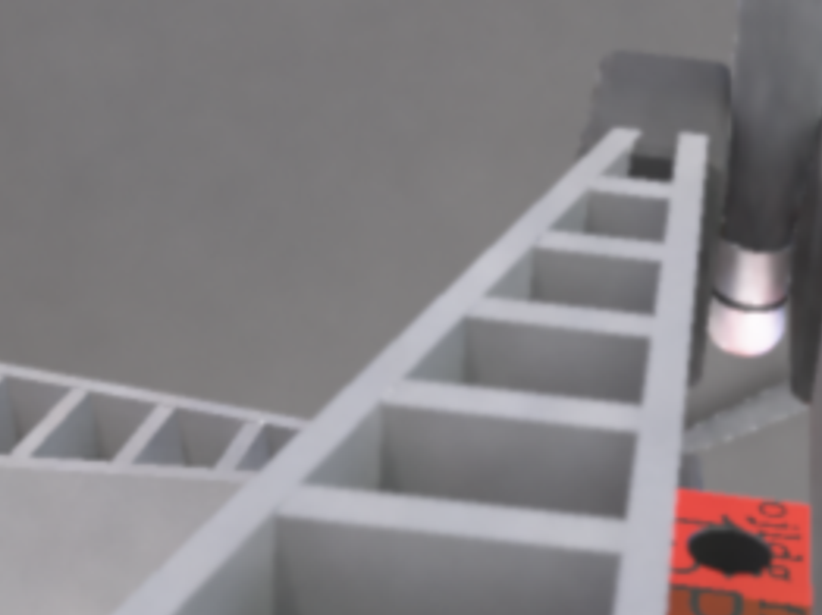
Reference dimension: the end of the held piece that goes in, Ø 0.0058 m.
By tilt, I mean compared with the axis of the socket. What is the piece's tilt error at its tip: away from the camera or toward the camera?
The tip is off by 9° away from the camera.
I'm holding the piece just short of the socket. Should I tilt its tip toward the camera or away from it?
Toward the camera.
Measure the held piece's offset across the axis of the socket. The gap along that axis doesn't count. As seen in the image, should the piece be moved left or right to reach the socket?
Right
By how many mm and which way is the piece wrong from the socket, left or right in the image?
1.3 mm left
